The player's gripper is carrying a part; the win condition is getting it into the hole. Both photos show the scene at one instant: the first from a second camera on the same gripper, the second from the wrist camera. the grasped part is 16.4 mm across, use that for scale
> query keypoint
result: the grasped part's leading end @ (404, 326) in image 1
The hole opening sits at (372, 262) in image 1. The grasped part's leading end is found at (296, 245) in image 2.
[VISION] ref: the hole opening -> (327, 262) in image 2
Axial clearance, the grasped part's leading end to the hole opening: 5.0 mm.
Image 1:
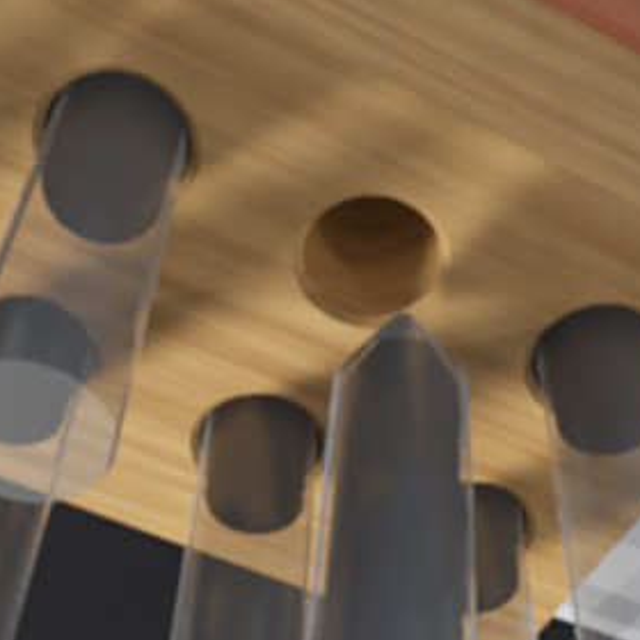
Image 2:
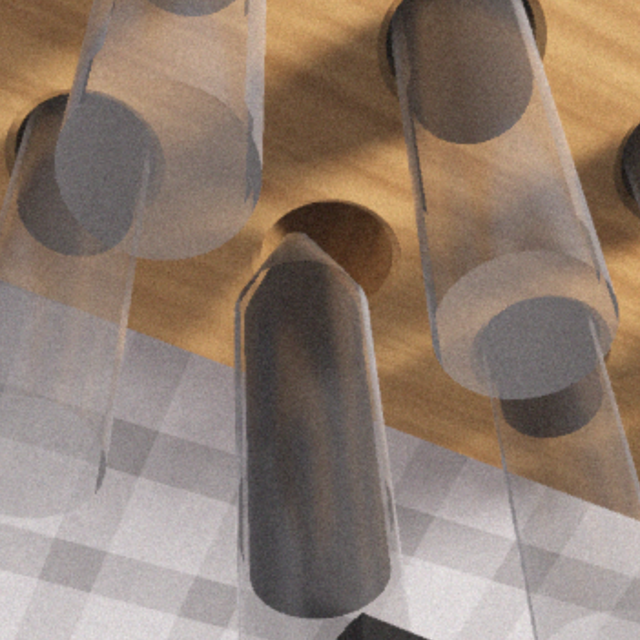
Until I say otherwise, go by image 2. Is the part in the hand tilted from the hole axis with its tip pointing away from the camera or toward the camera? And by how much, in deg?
Toward, 1 degree
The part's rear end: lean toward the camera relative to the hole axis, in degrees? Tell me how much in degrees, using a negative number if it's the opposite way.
-1
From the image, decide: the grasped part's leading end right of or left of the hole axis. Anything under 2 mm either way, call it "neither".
Left
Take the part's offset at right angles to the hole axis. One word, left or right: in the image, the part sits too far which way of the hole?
left
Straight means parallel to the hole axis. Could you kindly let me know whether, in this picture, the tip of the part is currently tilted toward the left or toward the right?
The tip is tilted toward the left.
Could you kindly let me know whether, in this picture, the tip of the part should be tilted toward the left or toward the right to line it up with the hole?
The tip should be tilted toward the right.
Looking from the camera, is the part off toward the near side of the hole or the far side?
Near side
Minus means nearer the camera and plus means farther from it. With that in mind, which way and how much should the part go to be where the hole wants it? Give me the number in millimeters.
+6 mm
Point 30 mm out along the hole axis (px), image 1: (370, 406)
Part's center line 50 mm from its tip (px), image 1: (392, 603)
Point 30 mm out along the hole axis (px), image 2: (333, 408)
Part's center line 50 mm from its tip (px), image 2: (317, 532)
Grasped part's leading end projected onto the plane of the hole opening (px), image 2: (295, 223)
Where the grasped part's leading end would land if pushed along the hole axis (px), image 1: (403, 304)
